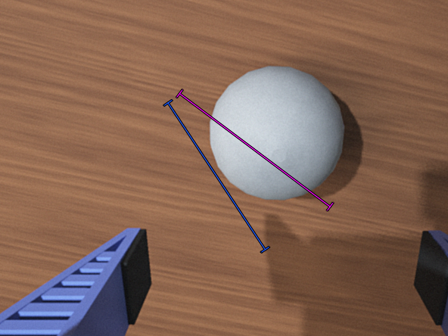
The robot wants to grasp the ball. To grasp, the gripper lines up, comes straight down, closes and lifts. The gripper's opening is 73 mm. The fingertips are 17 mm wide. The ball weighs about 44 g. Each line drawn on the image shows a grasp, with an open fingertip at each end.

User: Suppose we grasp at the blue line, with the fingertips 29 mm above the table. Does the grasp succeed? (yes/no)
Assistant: no
